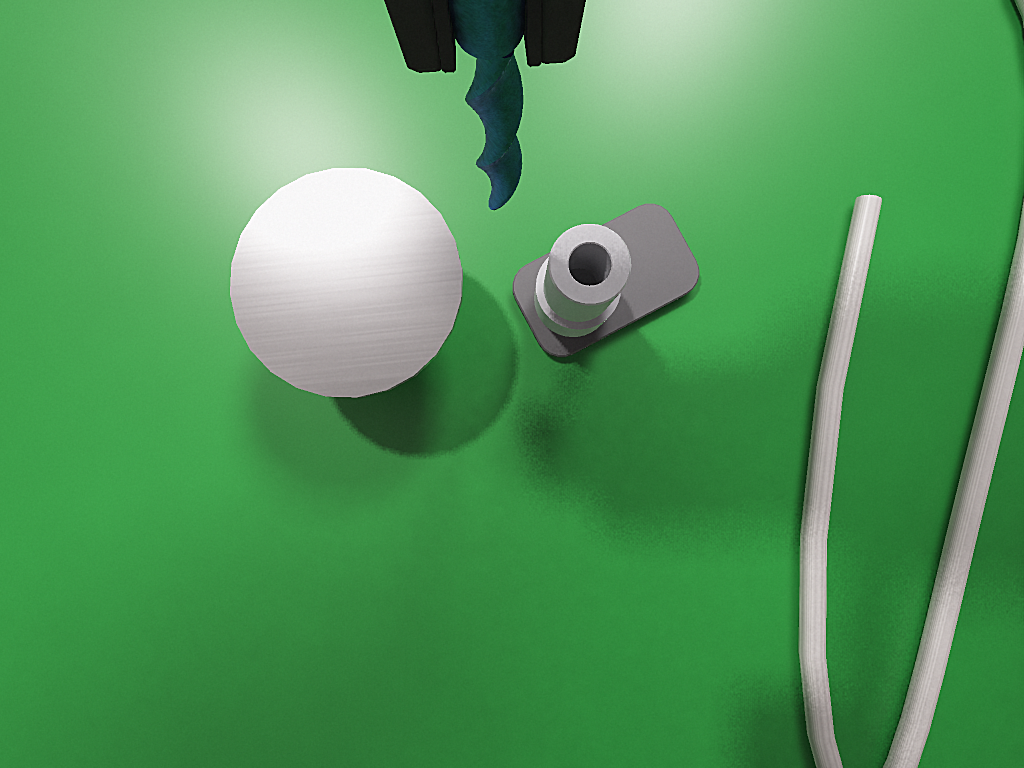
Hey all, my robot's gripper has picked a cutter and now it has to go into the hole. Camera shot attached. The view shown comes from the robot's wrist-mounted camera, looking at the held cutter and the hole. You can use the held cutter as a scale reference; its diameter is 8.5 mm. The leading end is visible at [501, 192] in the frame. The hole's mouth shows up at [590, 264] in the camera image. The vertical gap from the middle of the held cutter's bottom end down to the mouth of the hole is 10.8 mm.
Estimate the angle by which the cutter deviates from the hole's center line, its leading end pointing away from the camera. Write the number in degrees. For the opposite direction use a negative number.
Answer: -0.2
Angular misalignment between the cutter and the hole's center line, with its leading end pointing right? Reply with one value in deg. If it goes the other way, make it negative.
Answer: 0.2
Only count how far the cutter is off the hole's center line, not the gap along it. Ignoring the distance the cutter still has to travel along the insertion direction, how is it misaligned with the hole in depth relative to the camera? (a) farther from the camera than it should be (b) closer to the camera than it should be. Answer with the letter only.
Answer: a
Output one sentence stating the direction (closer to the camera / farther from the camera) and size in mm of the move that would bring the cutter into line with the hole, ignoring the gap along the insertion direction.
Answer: Move it 8.7 mm closer to the camera.
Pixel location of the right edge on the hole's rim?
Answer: [611, 267]
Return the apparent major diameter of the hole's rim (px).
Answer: 43
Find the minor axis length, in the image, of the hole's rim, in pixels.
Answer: 42
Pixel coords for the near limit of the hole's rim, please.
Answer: [586, 285]
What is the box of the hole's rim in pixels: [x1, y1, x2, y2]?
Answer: [568, 243, 611, 285]
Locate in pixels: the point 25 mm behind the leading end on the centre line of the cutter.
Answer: [496, 133]
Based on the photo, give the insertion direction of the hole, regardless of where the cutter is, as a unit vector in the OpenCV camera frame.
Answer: [0.00, 0.05, 1.00]
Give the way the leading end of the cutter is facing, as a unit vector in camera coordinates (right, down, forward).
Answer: [0.00, 0.05, 1.00]
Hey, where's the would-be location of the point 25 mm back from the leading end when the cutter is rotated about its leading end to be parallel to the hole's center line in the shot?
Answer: [497, 134]
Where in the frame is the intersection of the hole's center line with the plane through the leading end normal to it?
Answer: [596, 250]
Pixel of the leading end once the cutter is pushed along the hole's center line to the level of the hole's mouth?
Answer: [502, 210]
